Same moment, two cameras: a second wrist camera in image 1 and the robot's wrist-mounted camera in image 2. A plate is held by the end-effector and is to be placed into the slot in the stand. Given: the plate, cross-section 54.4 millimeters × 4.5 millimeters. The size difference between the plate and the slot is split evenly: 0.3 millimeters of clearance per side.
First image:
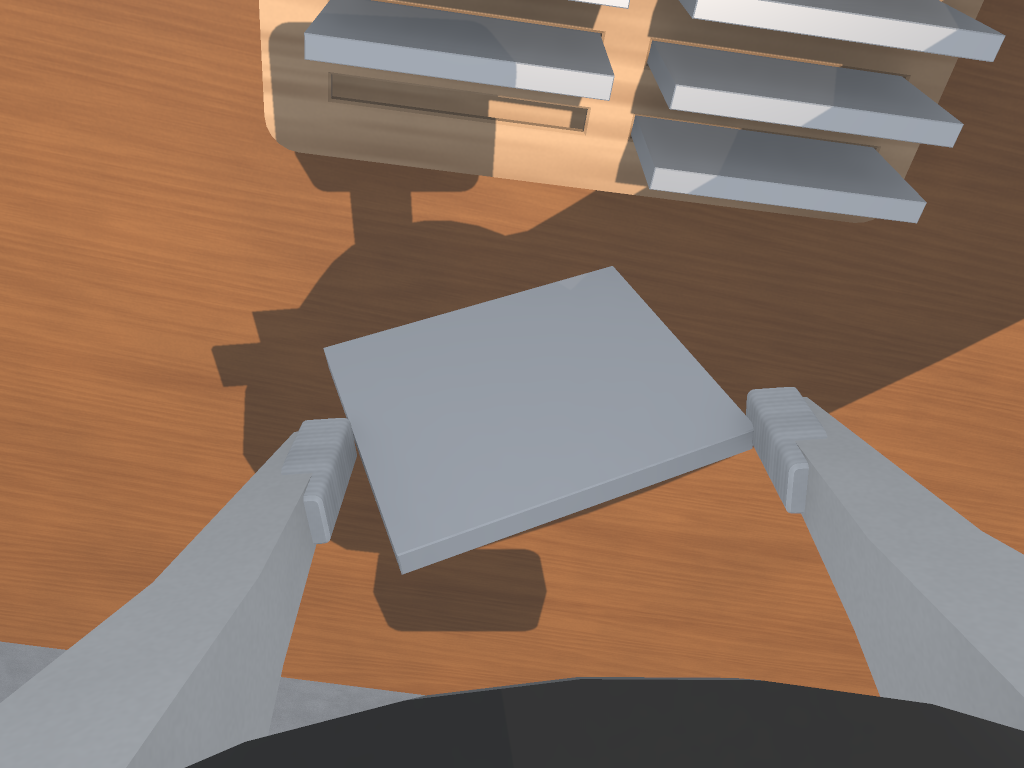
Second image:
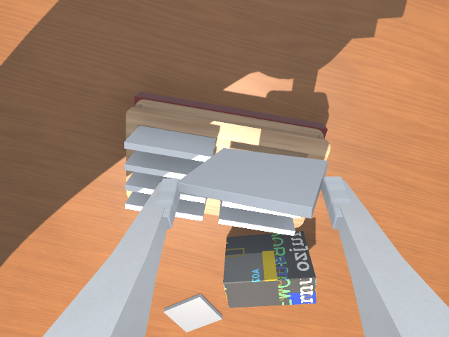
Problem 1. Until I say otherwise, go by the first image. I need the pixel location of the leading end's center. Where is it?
x=475, y=314

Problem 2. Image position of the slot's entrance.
x=459, y=104

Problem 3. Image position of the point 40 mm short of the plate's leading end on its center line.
x=568, y=467

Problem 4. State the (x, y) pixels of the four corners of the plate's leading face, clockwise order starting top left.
x=323, y=347, x=612, y=265, x=611, y=285, x=328, y=367

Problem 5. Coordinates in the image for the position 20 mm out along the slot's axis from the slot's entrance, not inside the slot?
x=454, y=138

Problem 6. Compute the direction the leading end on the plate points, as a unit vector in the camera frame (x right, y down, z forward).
[-0.37, -0.61, 0.70]

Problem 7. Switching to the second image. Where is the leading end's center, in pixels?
x=271, y=157

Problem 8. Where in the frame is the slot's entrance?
x=268, y=151

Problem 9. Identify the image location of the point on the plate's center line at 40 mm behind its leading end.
x=243, y=191

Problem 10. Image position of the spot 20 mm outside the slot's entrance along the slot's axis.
x=271, y=164

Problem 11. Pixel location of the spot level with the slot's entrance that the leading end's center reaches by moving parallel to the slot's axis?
x=265, y=123

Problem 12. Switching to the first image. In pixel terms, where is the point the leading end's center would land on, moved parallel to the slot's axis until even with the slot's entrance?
x=482, y=194

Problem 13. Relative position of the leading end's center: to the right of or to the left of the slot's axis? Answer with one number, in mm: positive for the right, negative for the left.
7.0

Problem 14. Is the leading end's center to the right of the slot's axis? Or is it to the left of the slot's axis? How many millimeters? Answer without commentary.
right, 7.0 mm

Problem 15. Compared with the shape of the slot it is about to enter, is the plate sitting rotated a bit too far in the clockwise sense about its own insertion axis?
No

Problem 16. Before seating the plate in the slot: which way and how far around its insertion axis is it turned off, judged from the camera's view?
counterclockwise 12°

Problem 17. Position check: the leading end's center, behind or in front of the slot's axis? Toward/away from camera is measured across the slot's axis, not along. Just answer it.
behind

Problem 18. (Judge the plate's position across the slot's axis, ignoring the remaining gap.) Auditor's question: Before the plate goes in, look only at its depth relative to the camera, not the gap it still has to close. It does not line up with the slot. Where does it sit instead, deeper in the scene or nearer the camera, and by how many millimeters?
Deeper in the scene, 19.8 mm

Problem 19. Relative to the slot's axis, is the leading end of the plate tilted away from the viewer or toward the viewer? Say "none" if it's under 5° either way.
none

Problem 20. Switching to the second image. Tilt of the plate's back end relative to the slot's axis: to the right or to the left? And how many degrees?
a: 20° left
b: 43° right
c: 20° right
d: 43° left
a

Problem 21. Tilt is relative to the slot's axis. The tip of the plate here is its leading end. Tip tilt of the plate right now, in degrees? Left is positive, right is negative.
-20°

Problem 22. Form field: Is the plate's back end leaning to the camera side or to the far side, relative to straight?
The back end leans 10° to the camera side.
